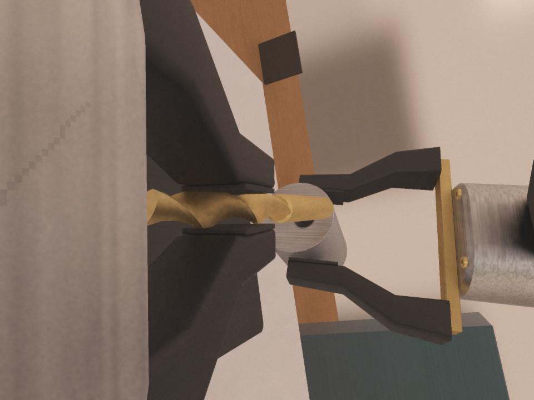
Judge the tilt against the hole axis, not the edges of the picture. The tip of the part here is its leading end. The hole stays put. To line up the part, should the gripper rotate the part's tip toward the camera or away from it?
Rotate the tip 21° toward the camera.
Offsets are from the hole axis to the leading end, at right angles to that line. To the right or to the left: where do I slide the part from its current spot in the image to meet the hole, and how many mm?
To the left, 10.8 mm
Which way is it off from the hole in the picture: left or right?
Right
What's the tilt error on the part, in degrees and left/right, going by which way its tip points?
19° right
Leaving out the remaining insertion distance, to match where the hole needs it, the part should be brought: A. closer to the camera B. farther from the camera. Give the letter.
B
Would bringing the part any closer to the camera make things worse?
Yes
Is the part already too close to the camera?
Yes
